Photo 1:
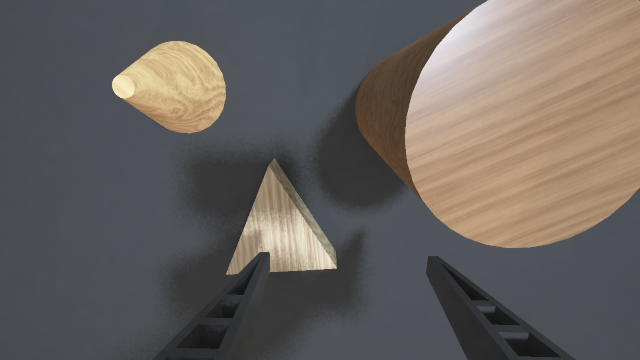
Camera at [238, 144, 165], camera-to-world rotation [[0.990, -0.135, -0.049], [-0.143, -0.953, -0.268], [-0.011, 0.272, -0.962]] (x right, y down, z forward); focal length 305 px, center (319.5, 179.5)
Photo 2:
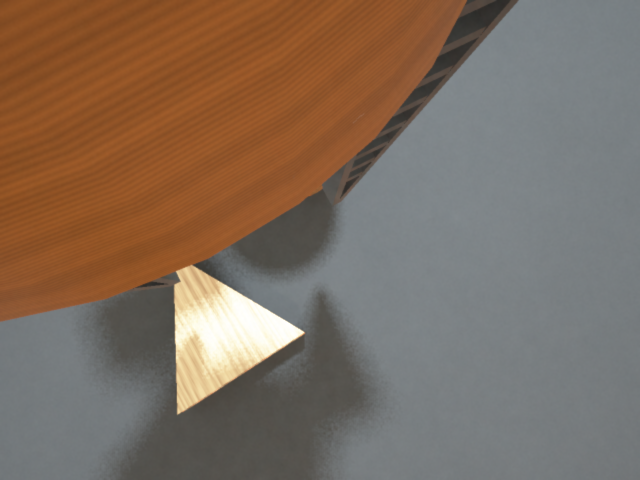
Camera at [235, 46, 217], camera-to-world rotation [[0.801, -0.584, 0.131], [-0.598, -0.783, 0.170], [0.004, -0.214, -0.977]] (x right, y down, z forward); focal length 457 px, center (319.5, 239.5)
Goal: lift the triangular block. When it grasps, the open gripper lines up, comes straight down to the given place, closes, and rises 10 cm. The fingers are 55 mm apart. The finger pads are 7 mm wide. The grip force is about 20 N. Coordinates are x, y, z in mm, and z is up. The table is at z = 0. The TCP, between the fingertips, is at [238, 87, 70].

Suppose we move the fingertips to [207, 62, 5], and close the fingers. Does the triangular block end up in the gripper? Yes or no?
No

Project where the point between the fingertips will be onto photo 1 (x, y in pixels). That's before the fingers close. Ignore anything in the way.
[290, 246]

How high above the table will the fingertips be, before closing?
5 mm

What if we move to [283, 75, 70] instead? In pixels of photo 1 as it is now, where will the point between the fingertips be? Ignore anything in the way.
[477, 276]

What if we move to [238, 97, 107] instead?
[355, 310]

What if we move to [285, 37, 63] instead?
[474, 345]

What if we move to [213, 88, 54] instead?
[283, 245]

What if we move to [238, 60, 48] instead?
[351, 290]

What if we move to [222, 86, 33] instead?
[307, 226]

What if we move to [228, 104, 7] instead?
[315, 173]
